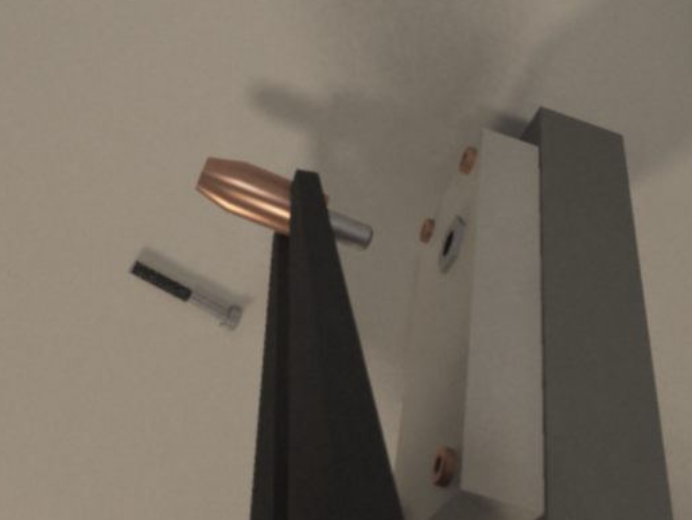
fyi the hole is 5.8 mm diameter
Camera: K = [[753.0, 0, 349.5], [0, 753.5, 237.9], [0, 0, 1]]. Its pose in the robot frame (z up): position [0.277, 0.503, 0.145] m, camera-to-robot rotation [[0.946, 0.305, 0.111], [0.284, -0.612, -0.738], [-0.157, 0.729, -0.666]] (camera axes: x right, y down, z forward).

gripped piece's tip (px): (369, 240)
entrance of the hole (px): (448, 243)
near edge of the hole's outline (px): (451, 244)
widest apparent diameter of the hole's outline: 28 px
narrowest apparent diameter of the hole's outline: 7 px
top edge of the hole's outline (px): (452, 230)
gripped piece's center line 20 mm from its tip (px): (277, 203)
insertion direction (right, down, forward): [0.95, 0.31, 0.11]

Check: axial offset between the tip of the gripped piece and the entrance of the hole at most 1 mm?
no
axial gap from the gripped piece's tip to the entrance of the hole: 16.4 mm
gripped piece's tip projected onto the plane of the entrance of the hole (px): (445, 264)

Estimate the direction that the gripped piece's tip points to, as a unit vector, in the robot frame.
[1.00, -0.08, 0.02]

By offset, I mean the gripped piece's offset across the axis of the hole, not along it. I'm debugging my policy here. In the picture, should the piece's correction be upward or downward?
Upward

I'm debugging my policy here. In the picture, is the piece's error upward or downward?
Downward

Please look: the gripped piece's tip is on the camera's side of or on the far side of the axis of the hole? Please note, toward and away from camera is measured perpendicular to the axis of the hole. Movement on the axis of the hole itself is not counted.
camera's side

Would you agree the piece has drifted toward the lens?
Yes

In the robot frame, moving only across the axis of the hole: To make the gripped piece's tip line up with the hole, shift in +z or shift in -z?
-z

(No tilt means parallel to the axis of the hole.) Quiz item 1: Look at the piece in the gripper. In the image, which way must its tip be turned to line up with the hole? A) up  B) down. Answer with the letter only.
A
